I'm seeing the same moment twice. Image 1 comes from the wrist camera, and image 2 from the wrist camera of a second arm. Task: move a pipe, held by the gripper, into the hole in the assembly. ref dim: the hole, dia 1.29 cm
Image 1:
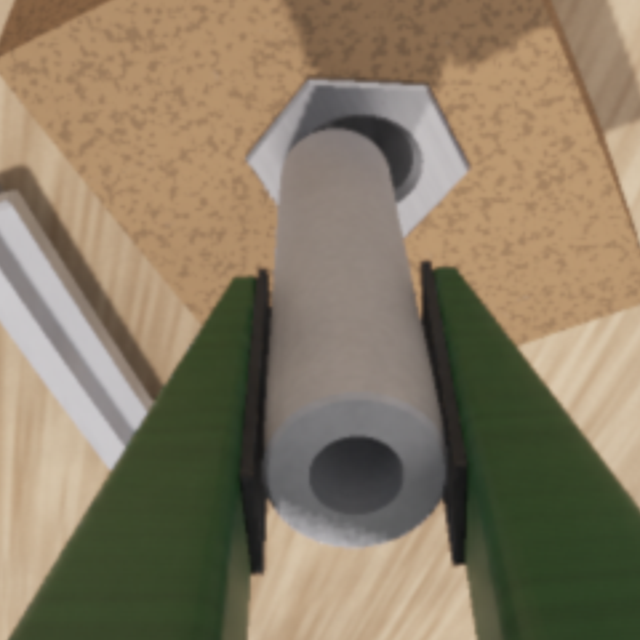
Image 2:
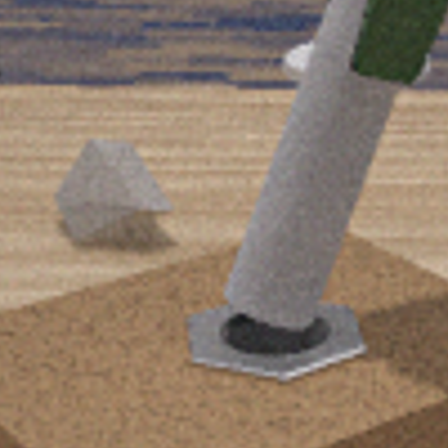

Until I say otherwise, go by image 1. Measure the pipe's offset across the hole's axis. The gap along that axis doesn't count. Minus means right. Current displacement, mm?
2.8 mm
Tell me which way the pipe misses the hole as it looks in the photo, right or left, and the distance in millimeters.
Left, 2.8 millimeters
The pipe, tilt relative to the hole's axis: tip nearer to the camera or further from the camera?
Further
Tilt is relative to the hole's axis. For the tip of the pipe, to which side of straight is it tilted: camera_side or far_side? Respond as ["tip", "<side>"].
["tip", "far_side"]
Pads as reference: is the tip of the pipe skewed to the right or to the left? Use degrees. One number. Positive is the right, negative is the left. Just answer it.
-1
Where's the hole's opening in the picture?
(359, 166)
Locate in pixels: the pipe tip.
(335, 181)
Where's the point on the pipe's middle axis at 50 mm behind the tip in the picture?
(351, 401)
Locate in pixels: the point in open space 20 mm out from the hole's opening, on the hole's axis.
(366, 286)
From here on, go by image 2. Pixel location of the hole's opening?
(274, 330)
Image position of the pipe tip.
(268, 306)
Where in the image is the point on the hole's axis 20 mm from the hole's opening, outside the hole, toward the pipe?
(273, 190)
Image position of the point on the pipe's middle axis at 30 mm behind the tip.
(343, 102)
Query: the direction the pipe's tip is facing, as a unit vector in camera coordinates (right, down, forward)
[-0.34, 0.93, 0.15]
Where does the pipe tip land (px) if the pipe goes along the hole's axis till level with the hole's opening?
(268, 322)
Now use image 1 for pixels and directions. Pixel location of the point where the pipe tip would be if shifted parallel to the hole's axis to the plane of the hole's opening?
(334, 169)
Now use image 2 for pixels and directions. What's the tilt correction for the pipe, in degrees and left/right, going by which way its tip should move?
20° right
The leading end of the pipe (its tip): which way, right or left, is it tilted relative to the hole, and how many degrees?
Left, 20°
